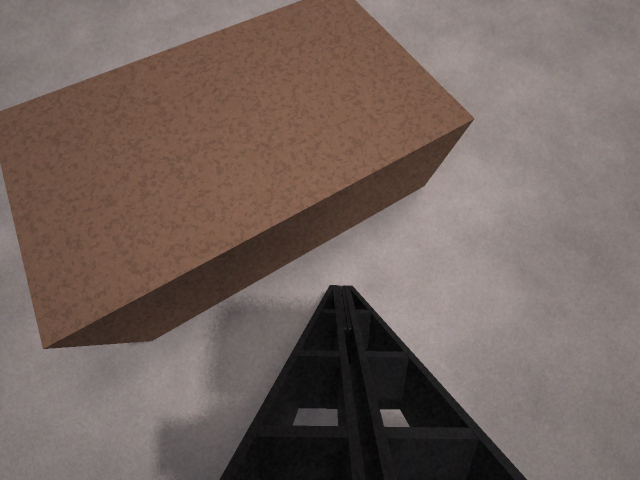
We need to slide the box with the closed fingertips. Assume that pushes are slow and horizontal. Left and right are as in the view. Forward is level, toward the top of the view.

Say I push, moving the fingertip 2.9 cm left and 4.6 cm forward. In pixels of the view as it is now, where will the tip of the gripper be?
[282, 208]

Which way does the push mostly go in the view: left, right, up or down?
up

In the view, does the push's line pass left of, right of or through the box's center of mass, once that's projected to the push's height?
Through it

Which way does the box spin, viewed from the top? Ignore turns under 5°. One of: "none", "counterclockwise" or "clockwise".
none

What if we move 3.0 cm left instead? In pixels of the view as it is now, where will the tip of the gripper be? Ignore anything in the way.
[275, 300]

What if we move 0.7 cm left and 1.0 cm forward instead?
[325, 277]

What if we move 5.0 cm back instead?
[343, 431]

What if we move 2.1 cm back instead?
[341, 350]

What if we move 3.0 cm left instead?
[274, 300]
